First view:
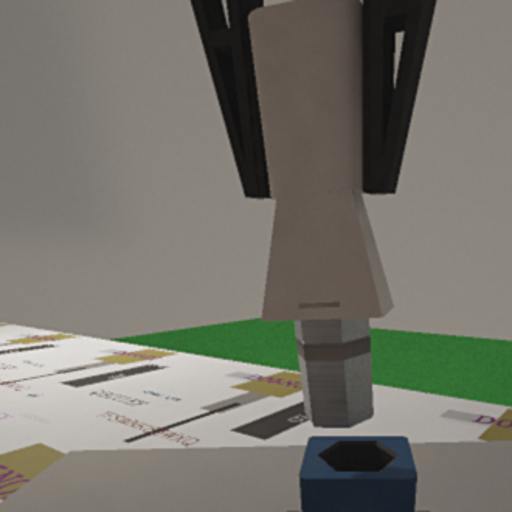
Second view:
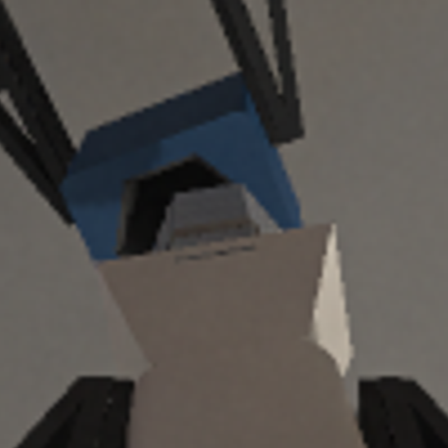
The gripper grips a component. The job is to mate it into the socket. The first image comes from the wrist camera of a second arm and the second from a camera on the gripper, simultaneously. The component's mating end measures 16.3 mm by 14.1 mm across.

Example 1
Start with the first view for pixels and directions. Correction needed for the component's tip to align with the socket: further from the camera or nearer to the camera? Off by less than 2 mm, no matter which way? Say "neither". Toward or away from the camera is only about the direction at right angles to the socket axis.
neither
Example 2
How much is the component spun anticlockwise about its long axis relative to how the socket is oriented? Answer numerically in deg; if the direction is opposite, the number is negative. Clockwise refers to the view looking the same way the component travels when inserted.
-12.5
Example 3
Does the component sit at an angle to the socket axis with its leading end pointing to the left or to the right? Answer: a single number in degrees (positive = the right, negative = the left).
3.5
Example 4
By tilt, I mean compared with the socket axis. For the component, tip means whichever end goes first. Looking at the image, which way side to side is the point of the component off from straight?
Right
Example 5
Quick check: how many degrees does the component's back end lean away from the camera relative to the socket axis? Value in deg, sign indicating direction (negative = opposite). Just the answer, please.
0.2
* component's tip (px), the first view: [339, 417]
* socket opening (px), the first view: [358, 455]
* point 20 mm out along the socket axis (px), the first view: [358, 372]
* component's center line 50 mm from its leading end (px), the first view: [316, 153]
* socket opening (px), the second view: [185, 226]
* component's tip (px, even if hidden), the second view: [217, 242]
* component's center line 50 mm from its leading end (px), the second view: [240, 428]
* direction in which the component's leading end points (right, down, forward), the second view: [-0.05, -0.28, 0.96]
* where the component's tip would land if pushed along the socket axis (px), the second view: [218, 218]
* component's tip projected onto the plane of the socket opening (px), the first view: [339, 454]
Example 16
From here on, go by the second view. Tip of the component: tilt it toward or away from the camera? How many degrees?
Toward, 1.5°
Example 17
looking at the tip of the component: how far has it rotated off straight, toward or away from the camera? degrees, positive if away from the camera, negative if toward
+1.5°
